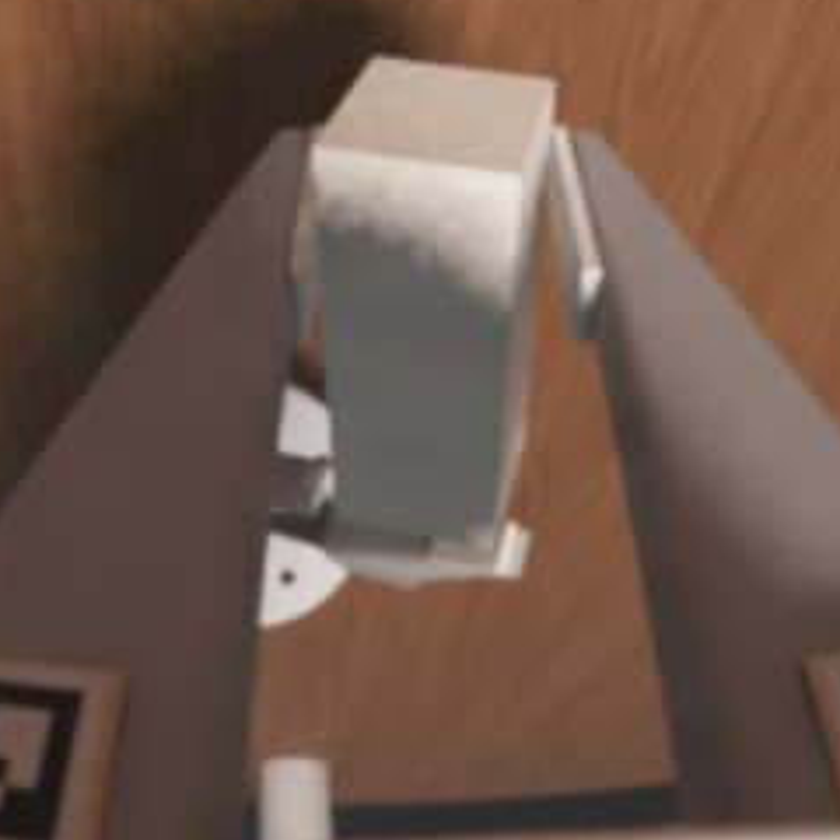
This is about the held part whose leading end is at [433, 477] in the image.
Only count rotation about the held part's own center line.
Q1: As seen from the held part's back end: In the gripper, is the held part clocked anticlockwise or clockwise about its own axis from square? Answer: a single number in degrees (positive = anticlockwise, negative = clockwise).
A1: -15
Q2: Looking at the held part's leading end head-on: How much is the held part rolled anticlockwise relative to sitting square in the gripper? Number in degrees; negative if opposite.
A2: 15
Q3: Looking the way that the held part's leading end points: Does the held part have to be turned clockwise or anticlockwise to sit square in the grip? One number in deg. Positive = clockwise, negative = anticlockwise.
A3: -15
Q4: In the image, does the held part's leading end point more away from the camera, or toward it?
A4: Away
